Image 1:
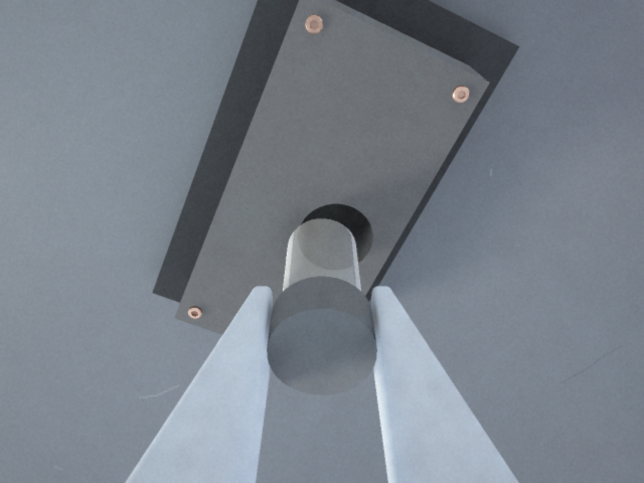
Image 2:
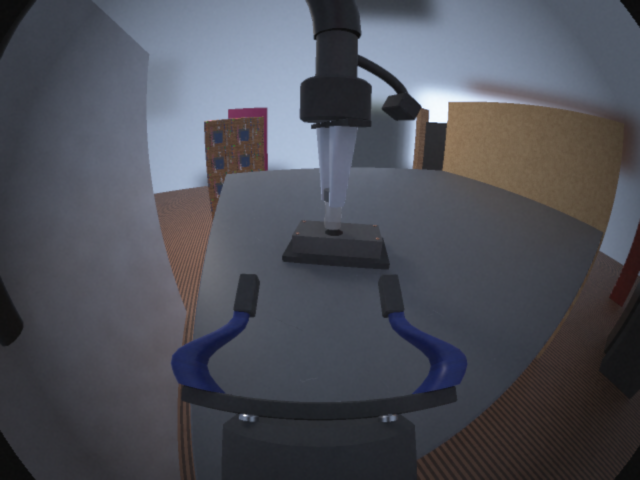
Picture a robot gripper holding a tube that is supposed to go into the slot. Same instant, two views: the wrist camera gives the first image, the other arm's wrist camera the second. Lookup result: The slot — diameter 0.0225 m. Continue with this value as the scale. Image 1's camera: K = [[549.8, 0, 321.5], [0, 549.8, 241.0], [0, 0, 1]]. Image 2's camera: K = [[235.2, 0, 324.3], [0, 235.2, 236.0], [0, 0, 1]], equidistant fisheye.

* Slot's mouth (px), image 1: (335, 238)
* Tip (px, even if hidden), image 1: (321, 247)
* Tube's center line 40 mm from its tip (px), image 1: (321, 333)
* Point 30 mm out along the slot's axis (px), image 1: (338, 294)
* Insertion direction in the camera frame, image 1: [0.00, -0.48, 0.88]
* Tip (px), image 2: (332, 227)
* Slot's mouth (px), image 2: (333, 232)
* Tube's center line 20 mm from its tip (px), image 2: (333, 211)
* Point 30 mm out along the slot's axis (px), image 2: (334, 208)
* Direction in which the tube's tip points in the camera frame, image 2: [-0.02, 0.91, 0.41]
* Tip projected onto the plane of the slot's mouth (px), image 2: (332, 231)
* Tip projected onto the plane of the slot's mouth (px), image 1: (321, 239)

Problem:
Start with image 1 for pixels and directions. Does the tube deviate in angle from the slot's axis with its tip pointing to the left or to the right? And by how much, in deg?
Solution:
0°

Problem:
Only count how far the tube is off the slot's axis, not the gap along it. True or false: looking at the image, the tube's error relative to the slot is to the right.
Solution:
False

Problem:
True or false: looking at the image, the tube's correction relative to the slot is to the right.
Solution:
True

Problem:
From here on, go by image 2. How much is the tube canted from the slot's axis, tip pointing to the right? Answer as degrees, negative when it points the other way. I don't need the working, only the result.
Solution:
0
